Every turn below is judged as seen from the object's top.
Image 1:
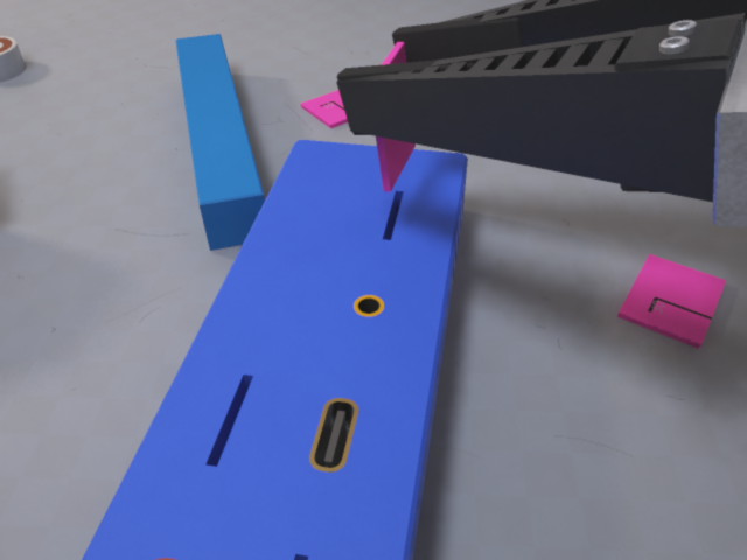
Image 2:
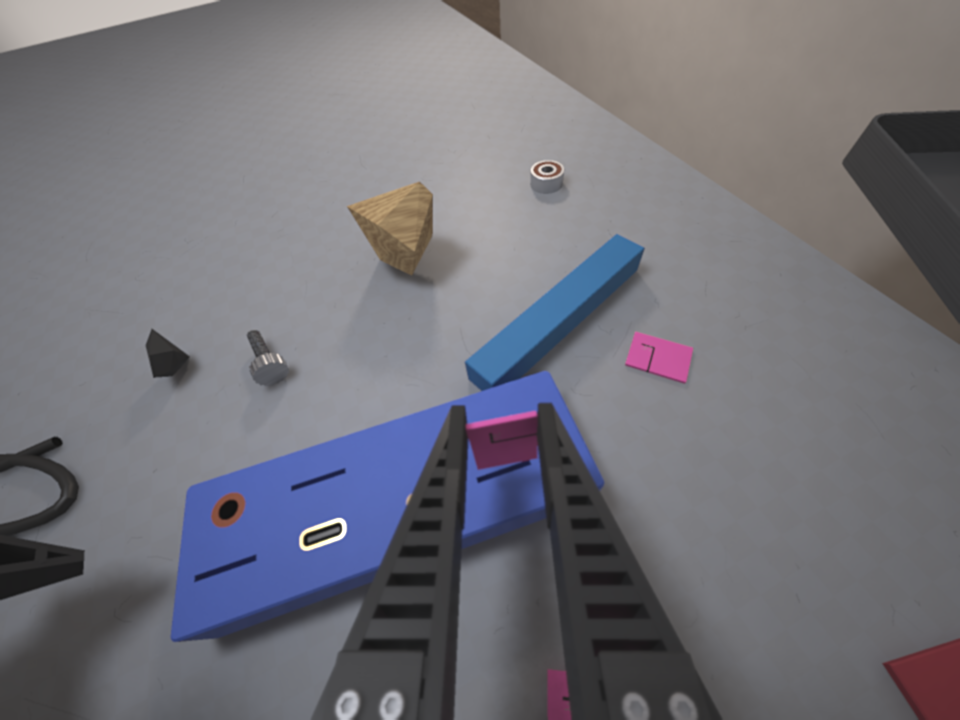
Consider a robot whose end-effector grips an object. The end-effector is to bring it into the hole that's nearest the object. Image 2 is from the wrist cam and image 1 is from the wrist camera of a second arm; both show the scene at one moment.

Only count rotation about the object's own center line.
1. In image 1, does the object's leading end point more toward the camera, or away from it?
away

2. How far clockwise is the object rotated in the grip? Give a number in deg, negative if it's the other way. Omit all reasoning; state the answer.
-9

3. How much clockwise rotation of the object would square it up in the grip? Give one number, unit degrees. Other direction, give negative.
9
